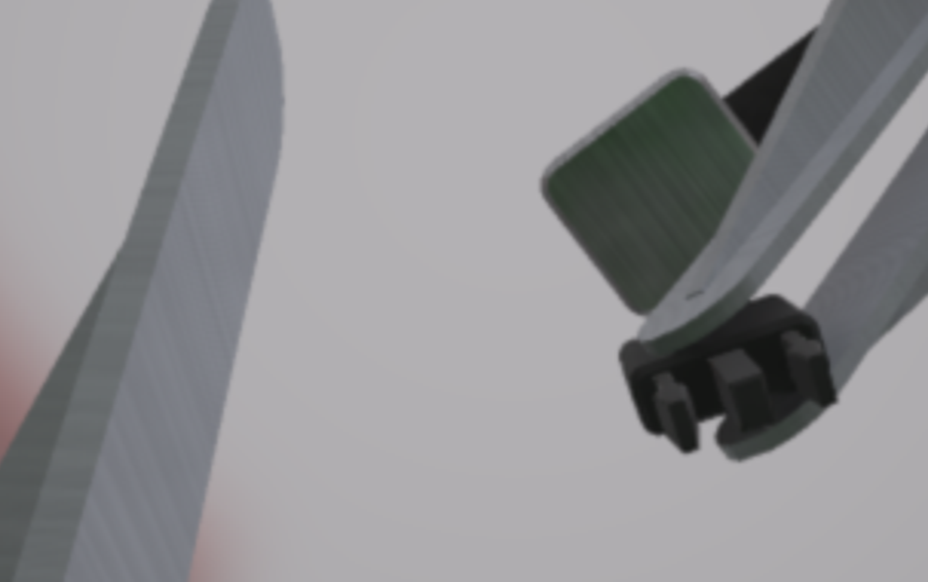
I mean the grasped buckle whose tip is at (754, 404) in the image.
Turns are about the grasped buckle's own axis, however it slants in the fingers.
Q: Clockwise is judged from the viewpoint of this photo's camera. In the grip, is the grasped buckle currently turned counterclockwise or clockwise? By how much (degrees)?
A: Clockwise, 19°
